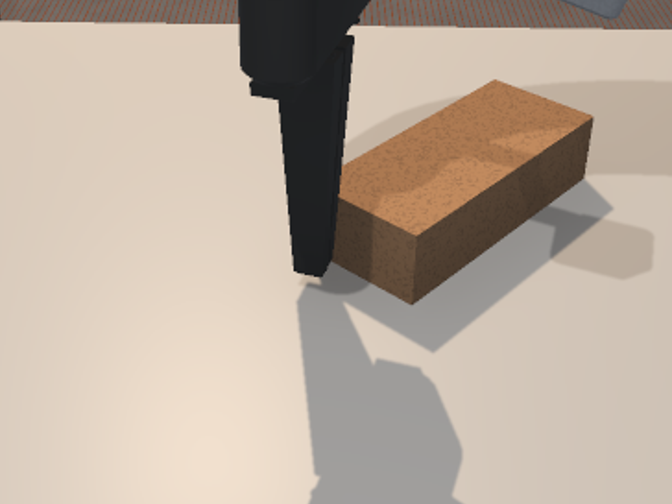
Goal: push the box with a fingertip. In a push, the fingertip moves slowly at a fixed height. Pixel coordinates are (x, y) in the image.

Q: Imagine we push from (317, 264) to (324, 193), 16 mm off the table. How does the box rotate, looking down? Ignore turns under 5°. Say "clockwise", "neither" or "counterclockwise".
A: clockwise
